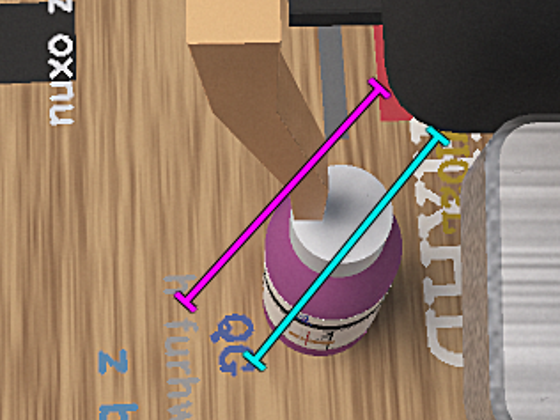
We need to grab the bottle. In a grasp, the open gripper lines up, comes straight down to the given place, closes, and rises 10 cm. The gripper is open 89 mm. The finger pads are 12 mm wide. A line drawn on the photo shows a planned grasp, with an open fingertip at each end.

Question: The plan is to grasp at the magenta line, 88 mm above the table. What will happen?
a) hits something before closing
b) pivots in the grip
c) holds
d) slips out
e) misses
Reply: d
